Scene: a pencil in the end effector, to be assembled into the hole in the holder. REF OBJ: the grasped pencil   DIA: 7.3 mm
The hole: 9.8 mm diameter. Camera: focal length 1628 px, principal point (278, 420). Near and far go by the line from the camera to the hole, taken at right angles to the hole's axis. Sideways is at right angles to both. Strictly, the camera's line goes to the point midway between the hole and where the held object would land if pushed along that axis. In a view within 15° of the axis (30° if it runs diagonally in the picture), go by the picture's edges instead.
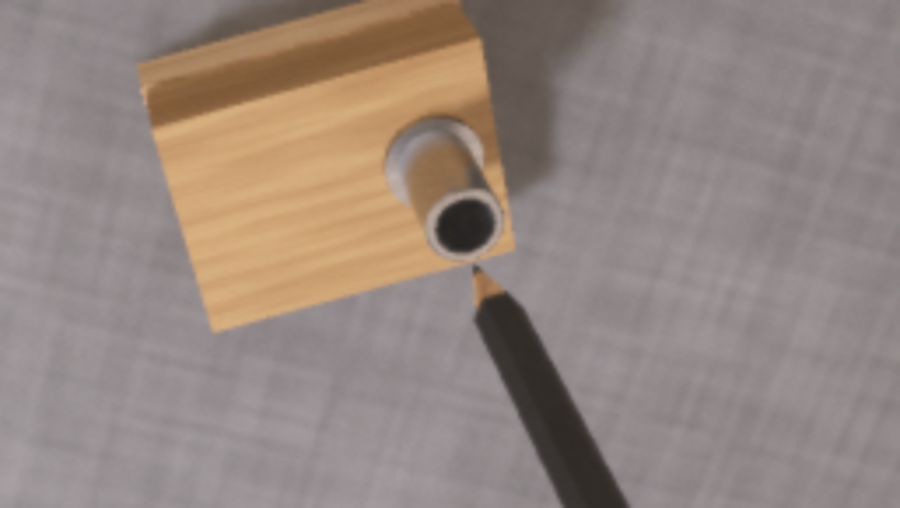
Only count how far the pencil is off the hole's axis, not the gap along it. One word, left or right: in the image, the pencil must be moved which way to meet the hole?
right
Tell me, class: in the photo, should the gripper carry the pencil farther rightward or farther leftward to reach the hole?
It should carry it farther rightward.
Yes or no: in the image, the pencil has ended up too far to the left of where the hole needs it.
Yes
